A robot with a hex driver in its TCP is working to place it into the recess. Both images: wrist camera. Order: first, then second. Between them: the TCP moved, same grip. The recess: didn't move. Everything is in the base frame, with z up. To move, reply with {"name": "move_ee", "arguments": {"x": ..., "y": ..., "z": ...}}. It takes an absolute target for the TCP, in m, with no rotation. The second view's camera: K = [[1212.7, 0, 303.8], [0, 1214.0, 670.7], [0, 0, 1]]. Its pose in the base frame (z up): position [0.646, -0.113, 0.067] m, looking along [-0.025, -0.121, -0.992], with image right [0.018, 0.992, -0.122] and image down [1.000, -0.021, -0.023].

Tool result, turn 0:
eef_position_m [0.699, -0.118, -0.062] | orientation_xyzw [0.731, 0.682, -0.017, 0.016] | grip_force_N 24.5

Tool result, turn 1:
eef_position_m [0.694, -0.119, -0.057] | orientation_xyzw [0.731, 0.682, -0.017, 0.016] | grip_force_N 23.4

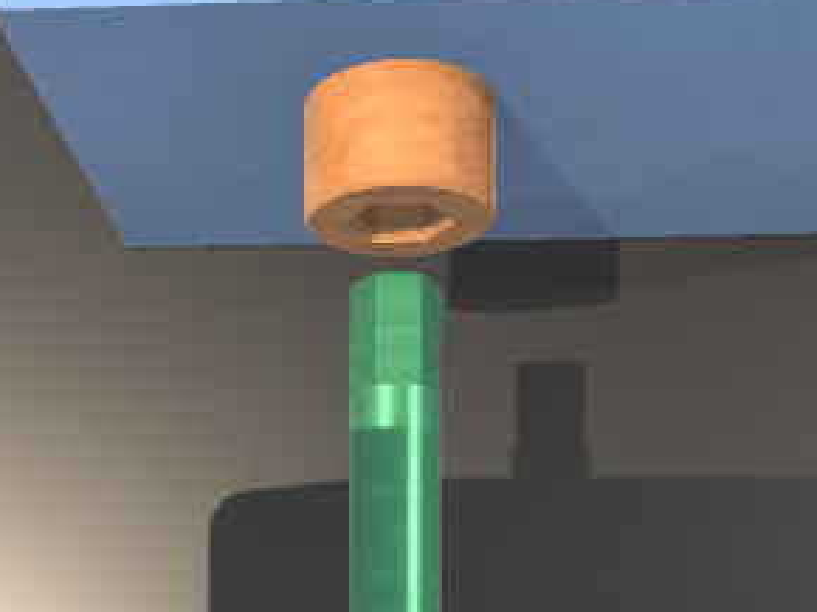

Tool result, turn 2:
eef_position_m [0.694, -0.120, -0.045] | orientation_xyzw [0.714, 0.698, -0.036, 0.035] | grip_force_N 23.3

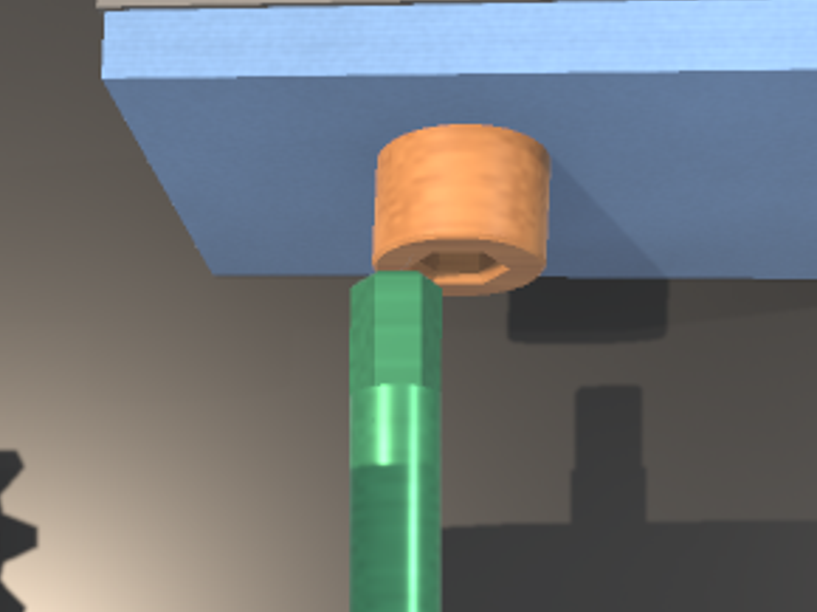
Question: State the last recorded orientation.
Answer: [0.714, 0.698, -0.036, 0.035]
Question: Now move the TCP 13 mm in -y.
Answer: {"name": "move_ee", "arguments": {"x": 0.694, "y": -0.133, "z": -0.045}}
